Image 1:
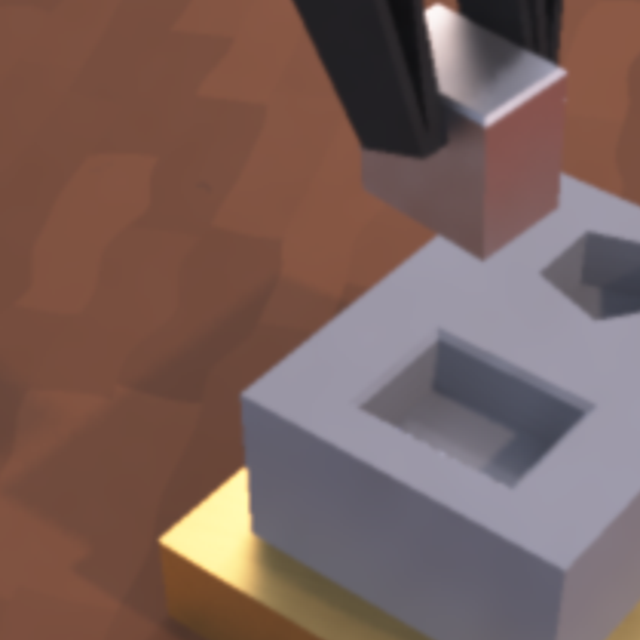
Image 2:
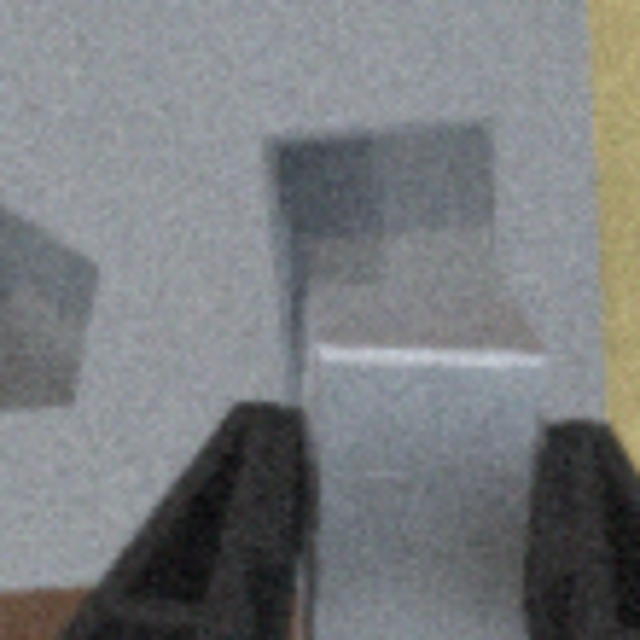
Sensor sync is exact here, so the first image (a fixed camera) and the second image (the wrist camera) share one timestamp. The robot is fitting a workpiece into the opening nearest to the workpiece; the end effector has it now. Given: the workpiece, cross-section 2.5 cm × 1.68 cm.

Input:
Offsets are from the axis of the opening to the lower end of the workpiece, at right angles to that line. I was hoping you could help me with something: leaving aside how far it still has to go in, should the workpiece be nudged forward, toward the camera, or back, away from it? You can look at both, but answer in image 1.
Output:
forward
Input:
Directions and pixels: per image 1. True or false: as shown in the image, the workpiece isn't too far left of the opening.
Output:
False
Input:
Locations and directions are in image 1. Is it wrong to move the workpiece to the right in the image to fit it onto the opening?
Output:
No
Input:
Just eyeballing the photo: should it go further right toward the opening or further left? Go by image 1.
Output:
It should go further right.
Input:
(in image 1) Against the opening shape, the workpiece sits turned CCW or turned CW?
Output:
CW
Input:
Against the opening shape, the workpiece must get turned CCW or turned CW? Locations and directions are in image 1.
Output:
CCW
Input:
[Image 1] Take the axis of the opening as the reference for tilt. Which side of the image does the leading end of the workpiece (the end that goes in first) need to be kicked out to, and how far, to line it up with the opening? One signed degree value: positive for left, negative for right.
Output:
2.1°
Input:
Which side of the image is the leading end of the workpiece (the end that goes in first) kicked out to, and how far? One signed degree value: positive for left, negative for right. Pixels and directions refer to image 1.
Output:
-2.1°
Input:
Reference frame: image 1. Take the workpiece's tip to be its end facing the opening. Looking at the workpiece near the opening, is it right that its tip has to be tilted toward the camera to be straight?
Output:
Yes
